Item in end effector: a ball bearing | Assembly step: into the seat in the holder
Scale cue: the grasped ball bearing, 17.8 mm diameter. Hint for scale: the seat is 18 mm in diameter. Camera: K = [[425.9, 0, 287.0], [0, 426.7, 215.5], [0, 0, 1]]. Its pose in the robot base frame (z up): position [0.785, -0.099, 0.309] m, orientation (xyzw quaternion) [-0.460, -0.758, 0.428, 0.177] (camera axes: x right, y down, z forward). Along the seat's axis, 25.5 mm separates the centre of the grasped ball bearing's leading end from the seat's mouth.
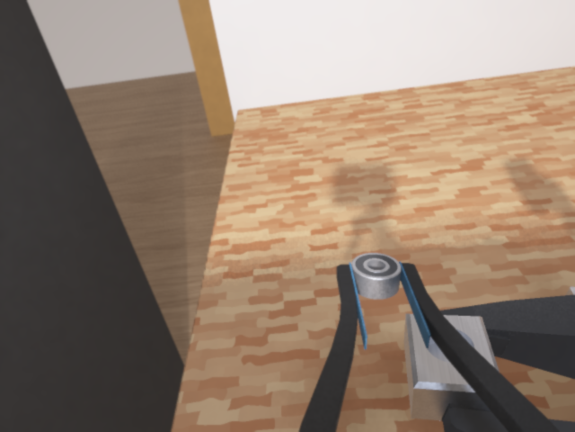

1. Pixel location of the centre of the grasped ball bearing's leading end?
(374, 284)

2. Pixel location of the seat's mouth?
(449, 344)

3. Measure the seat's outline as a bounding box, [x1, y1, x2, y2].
[424, 326, 474, 363]

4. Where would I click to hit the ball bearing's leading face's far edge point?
(377, 271)

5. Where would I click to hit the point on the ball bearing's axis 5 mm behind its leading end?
(375, 273)

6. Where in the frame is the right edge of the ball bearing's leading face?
(399, 288)

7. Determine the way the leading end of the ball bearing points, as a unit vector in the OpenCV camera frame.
[0.02, 0.90, 0.44]

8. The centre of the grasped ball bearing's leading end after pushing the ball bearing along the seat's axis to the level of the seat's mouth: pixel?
(374, 333)

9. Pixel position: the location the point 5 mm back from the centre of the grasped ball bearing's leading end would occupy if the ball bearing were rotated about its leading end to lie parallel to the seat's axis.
(374, 274)

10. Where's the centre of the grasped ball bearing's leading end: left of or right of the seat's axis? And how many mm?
left, 28.4 mm

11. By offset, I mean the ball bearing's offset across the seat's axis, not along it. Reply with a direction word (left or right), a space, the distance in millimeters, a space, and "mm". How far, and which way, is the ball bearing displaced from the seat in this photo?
left 28.4 mm

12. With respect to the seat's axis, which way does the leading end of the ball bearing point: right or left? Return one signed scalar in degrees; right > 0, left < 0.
-3

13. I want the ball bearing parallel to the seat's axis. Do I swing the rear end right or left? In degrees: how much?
left, 3°

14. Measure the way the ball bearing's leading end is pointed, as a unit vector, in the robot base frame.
[0.19, 0.00, -0.98]

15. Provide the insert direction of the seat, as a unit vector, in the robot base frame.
[0.08, 0.02, -1.00]

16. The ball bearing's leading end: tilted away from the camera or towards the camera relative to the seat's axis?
towards

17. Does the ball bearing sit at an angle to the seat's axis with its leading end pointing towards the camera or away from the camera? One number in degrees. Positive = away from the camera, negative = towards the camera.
-6

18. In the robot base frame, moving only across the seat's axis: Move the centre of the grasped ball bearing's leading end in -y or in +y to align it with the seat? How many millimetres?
+y, 27.4 mm
